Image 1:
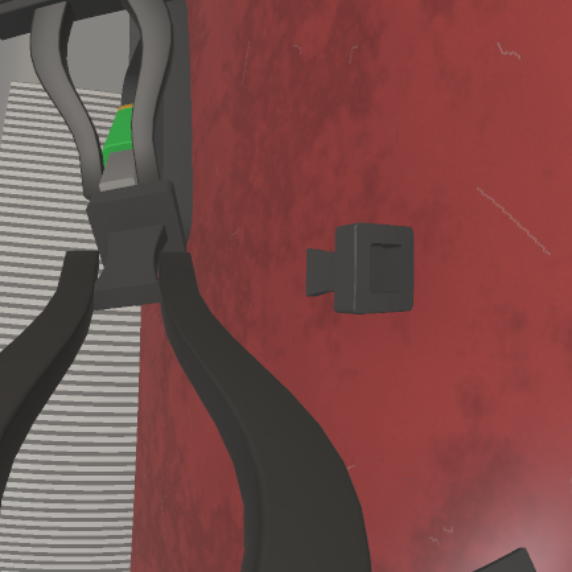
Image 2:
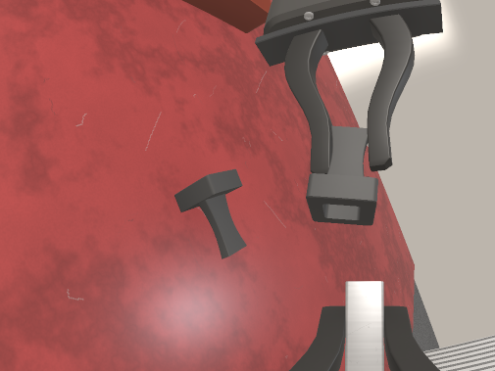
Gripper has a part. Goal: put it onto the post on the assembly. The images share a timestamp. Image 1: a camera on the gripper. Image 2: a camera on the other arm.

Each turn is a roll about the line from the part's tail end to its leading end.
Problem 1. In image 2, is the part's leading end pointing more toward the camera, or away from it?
Toward
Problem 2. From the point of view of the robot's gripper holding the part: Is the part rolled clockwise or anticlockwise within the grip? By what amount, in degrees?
Anticlockwise, 15°
